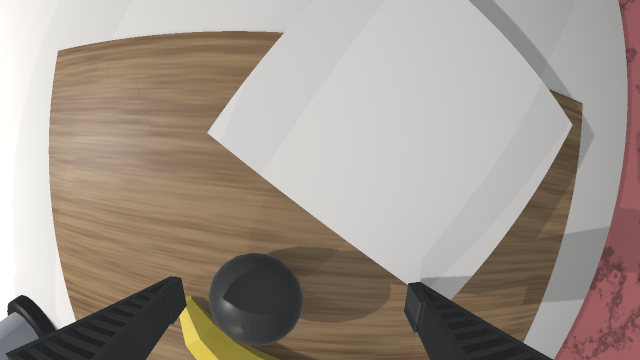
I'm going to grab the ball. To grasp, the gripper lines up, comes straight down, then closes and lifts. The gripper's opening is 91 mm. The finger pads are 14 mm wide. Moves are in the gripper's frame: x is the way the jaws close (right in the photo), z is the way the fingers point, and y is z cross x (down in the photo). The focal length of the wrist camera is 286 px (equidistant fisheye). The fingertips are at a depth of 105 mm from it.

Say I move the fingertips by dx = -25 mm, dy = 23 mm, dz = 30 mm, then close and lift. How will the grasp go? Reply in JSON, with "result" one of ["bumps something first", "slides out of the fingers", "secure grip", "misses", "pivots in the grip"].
{"result": "secure grip"}
